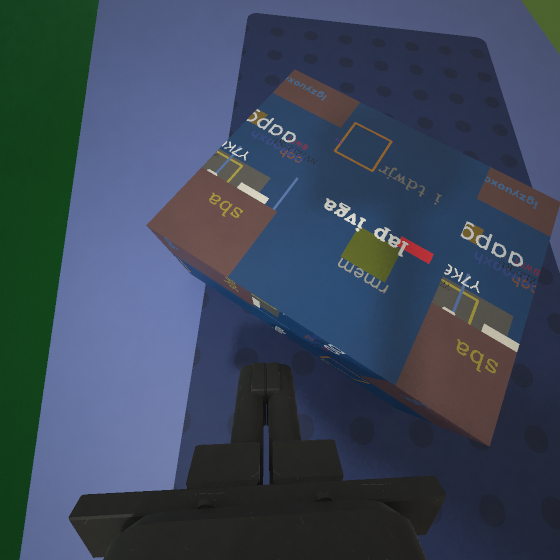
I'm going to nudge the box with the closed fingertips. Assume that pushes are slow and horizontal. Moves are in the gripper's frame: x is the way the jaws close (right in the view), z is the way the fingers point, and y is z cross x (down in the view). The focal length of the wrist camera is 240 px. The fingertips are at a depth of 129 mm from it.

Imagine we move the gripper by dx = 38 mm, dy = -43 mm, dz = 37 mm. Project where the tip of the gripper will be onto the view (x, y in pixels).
(327, 279)

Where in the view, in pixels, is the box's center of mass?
(346, 243)

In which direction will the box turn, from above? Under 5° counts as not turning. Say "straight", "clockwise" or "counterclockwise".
straight
